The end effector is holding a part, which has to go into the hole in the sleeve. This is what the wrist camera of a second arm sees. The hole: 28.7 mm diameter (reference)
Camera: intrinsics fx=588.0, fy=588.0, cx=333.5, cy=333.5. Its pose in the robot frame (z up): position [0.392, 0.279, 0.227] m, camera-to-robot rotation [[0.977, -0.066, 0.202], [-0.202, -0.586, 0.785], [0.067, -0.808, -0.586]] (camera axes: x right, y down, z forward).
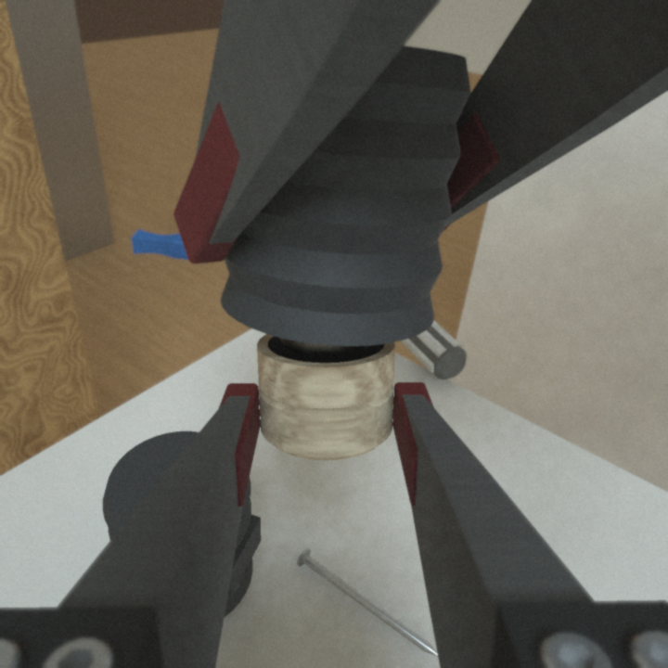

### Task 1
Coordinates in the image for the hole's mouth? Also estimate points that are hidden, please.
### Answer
x=326, y=342
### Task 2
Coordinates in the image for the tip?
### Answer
x=325, y=336
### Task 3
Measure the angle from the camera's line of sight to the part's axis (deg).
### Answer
67
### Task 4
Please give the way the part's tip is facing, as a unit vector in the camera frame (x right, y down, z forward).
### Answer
[-0.09, 0.92, 0.38]
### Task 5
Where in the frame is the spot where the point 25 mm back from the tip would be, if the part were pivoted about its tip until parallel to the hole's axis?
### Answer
x=324, y=234
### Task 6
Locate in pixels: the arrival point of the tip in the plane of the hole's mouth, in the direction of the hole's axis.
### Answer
x=325, y=342
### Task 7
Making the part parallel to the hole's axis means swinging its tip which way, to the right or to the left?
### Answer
right
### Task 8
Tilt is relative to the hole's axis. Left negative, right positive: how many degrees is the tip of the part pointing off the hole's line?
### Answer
-5°
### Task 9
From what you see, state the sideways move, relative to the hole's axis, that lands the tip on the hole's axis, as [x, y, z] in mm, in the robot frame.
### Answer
[0.2, -0.1, 0.0]
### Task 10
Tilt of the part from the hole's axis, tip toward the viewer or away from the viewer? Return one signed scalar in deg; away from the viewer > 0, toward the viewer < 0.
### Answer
5
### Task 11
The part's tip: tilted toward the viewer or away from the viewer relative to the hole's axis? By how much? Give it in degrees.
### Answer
5° away
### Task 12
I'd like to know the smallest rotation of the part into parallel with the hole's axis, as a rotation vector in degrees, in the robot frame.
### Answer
[-6, -4, 1]
